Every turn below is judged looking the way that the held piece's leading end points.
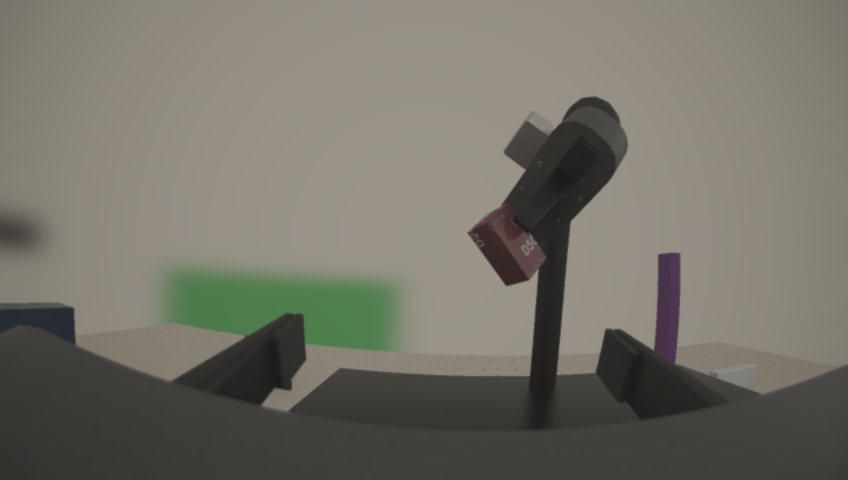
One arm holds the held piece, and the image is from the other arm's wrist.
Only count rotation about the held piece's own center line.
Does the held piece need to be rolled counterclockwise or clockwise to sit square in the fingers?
Clockwise
